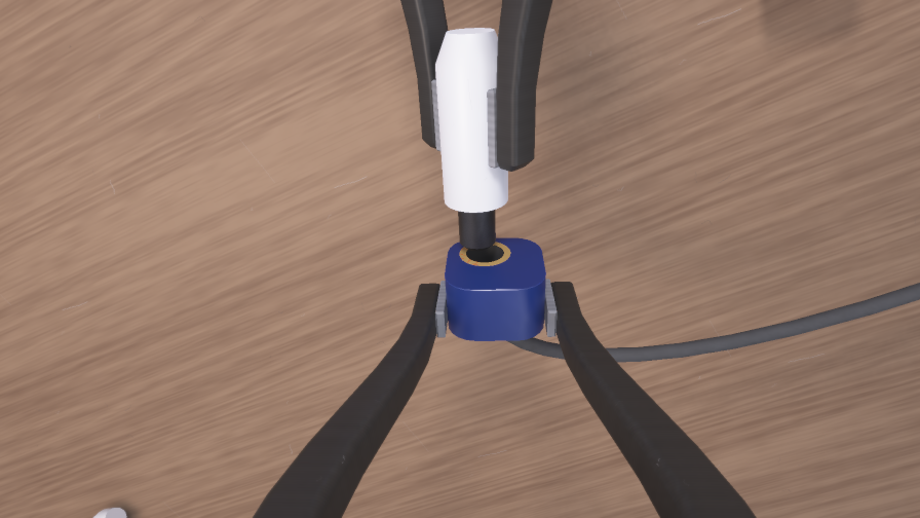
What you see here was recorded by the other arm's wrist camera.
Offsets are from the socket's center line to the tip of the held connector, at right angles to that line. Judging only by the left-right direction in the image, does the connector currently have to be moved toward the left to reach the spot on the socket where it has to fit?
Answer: No

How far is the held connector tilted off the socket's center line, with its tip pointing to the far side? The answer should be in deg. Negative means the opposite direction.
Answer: 0

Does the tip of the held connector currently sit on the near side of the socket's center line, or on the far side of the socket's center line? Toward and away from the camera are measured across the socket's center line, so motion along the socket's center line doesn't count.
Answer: far side
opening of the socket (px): (485, 253)
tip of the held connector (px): (477, 245)
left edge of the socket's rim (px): (466, 253)
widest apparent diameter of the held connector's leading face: 25 px
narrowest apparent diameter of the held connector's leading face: 12 px
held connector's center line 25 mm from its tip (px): (474, 159)
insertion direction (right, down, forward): [0.05, 0.87, 0.50]
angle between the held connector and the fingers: 0°
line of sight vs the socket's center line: 61°
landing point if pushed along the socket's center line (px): (477, 250)
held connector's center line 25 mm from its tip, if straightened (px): (474, 159)
